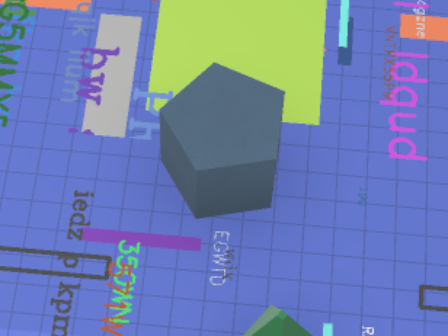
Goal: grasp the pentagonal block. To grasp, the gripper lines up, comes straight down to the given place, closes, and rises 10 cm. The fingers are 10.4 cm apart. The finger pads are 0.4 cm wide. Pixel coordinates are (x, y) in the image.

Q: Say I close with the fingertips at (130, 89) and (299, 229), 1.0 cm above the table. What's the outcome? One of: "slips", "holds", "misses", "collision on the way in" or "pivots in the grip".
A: holds
